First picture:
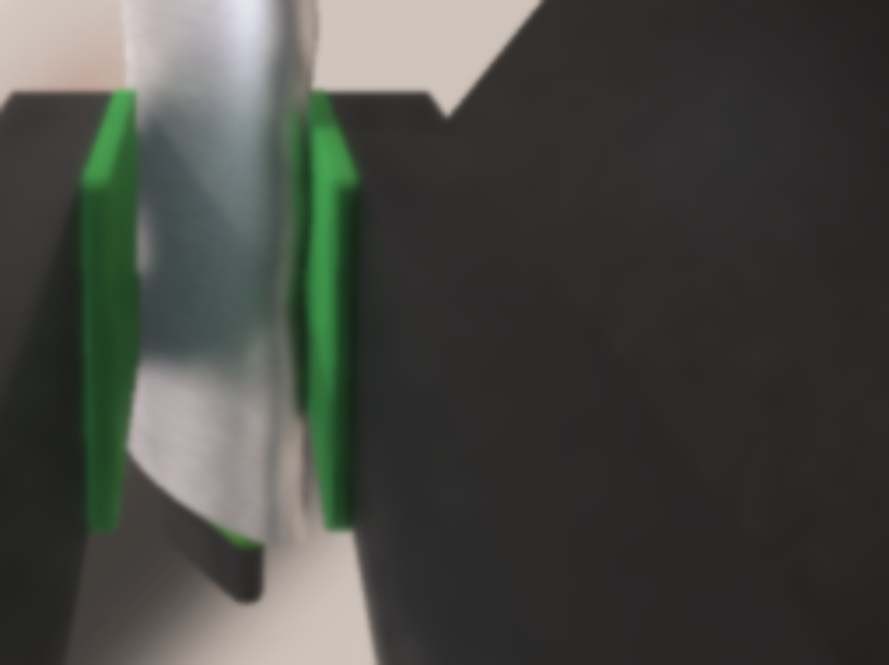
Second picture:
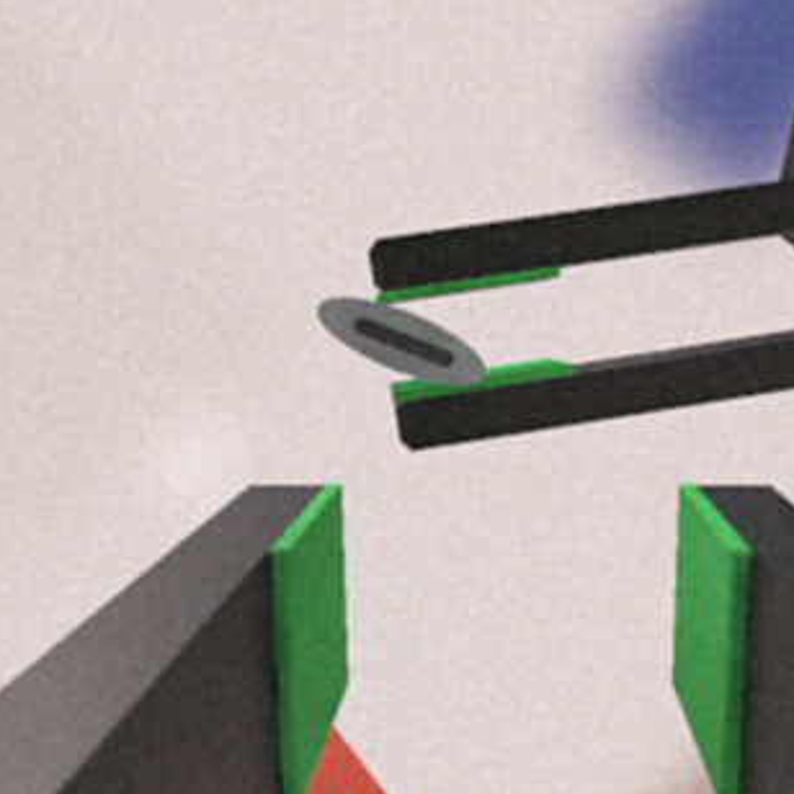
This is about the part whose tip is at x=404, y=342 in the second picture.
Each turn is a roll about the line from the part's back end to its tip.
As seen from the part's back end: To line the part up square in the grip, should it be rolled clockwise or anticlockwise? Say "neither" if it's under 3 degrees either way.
clockwise
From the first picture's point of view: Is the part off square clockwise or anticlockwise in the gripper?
anticlockwise
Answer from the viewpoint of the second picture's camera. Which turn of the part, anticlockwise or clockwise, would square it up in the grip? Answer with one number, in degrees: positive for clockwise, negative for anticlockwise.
-31
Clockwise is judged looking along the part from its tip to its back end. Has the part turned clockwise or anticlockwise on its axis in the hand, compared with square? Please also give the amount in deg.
clockwise, 31 degrees
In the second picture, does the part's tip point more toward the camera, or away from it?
toward
